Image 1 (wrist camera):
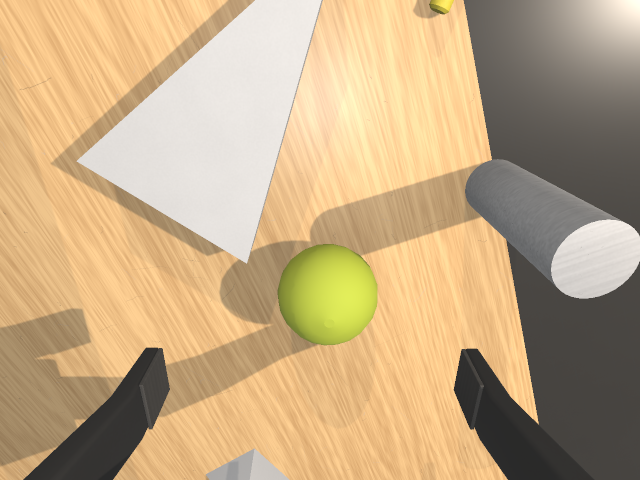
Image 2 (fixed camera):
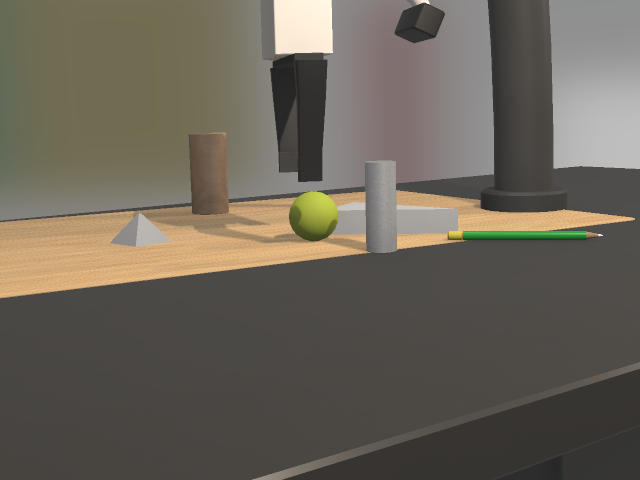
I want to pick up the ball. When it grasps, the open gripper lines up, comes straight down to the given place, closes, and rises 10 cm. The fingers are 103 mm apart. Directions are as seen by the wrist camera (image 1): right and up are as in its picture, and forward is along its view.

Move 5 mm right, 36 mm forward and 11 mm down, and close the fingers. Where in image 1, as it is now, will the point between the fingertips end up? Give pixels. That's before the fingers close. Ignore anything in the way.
[325, 367]

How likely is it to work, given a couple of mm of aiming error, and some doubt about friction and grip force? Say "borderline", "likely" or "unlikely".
unlikely

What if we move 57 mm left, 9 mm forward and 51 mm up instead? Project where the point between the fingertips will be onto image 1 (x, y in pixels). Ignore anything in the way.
[162, 226]

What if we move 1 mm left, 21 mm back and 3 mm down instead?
[309, 400]

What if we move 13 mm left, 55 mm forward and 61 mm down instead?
[288, 456]

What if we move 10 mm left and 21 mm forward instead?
[288, 351]

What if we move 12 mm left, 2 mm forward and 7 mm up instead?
[280, 349]

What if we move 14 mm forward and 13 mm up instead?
[313, 323]

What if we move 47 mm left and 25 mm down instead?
[180, 440]

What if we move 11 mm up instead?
[312, 338]
